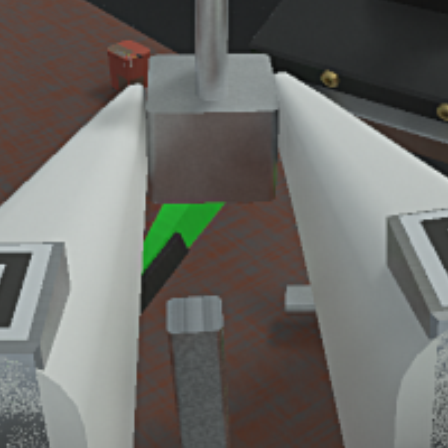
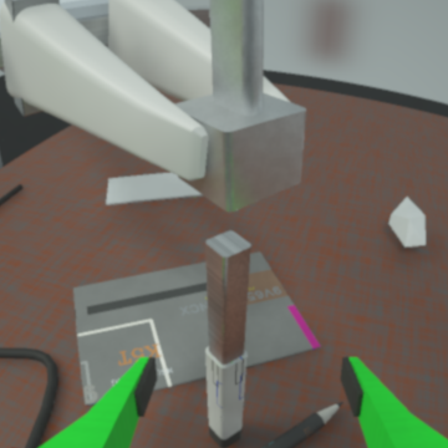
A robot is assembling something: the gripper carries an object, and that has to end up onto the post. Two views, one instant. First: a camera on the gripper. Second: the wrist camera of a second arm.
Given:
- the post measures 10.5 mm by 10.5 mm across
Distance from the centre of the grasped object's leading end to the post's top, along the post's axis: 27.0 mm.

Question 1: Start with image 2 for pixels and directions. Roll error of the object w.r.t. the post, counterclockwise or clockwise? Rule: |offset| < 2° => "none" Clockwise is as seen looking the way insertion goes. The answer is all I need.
none

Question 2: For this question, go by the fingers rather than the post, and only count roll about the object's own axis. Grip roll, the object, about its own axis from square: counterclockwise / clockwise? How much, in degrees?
Clockwise, 1°

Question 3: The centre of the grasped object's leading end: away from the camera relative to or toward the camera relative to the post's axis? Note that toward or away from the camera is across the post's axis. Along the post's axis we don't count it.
Toward

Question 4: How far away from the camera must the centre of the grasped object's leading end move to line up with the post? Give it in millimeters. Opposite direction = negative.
10.7

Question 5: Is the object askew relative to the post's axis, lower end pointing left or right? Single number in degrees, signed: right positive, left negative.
3
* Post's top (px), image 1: (194, 314)
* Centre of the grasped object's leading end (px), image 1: (210, 170)
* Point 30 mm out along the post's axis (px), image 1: (183, 187)
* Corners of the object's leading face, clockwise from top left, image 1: (151, 140), (266, 138), (276, 202), (148, 204)
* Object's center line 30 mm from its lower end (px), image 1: (211, 23)
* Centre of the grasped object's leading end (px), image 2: (238, 178)
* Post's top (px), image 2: (228, 243)
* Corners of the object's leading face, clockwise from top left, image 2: (175, 176), (245, 151), (303, 182), (229, 214)
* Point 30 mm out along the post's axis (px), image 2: (230, 150)
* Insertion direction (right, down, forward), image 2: [-0.05, 0.77, 0.64]
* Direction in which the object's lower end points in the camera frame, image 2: [0.00, 0.75, 0.67]
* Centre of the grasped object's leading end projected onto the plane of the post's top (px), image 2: (235, 265)
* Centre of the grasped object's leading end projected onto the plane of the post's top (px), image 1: (218, 281)
